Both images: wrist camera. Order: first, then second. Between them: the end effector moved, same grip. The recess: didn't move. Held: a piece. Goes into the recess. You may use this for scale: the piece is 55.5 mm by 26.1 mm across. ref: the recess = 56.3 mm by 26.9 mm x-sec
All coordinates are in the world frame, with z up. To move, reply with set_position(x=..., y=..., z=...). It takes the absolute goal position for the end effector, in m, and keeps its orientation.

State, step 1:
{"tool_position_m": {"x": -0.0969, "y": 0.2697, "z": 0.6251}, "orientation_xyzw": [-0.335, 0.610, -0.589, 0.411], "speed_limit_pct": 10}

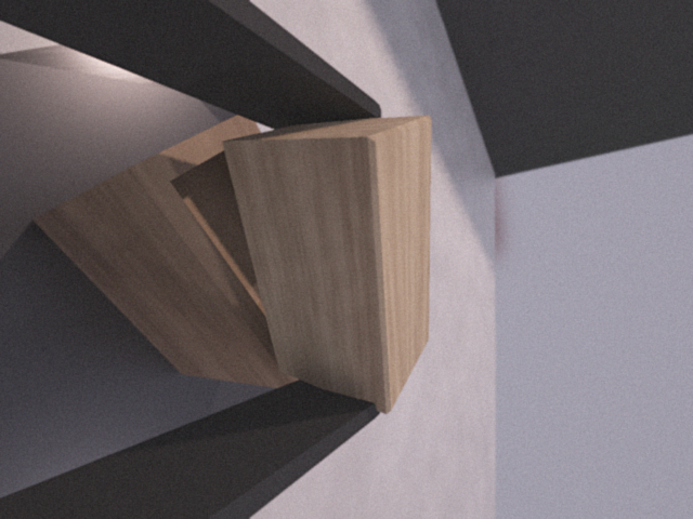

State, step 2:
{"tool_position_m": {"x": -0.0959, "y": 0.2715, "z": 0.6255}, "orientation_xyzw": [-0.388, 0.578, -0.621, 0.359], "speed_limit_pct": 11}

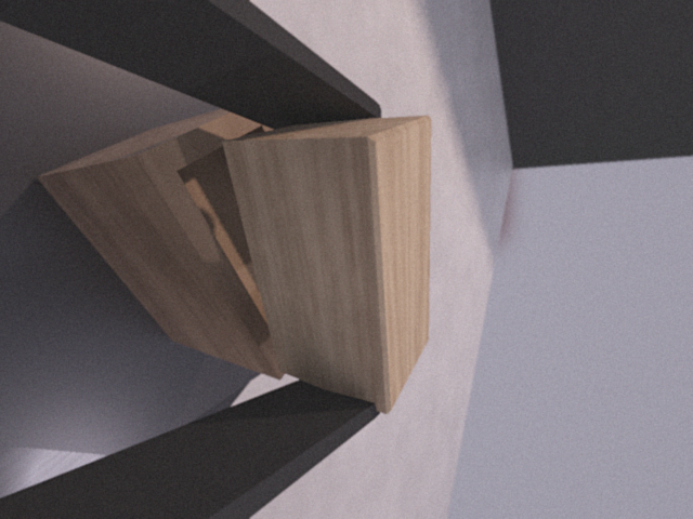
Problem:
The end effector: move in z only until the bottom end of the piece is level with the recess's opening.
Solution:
set_position(x=-0.0959, y=0.2715, z=0.6156)
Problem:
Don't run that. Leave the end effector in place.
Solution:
set_position(x=-0.0959, y=0.2715, z=0.6255)
